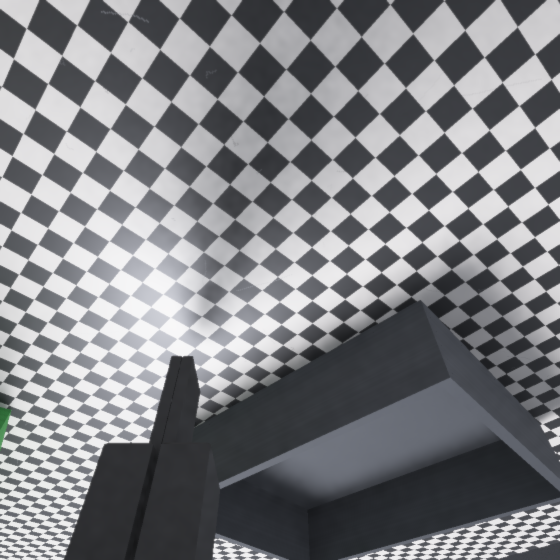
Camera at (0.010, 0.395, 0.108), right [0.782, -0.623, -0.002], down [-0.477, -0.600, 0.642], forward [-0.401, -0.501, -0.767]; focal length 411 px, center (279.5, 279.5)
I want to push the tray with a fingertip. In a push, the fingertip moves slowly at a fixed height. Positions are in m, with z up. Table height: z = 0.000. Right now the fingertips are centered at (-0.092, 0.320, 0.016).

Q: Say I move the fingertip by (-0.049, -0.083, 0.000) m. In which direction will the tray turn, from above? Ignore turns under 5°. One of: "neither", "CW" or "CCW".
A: CCW
